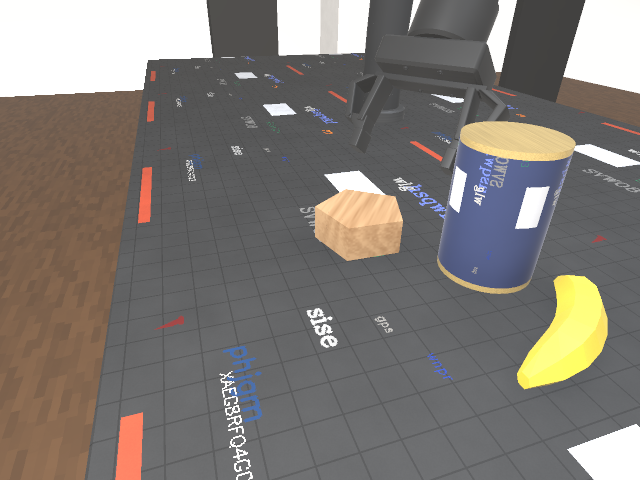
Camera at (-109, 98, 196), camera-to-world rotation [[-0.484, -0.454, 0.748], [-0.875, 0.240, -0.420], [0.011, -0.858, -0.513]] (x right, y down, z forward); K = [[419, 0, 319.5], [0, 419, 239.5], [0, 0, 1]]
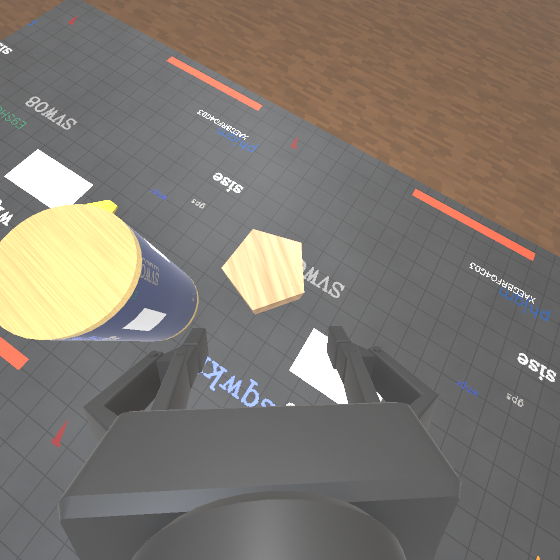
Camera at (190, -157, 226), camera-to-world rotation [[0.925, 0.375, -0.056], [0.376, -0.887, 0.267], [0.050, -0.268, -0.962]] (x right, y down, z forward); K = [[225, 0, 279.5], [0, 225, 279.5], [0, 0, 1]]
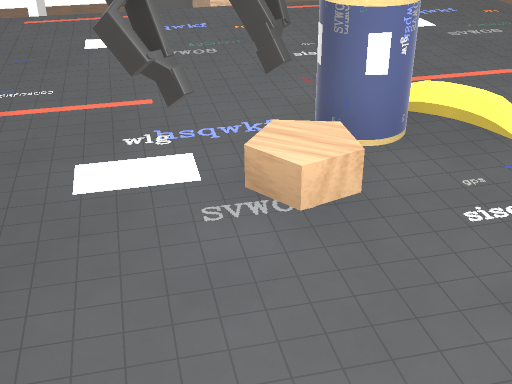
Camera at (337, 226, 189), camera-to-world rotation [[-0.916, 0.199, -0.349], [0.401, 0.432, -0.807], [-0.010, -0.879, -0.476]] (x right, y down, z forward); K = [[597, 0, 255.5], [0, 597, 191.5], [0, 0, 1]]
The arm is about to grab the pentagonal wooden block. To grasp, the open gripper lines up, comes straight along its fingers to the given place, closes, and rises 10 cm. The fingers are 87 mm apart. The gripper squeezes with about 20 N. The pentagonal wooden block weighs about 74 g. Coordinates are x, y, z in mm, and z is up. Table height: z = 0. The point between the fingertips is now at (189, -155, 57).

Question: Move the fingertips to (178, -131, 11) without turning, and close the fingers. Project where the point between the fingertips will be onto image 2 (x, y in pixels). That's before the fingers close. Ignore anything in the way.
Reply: (267, 311)

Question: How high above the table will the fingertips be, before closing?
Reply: 11 mm

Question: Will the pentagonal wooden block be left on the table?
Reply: Yes
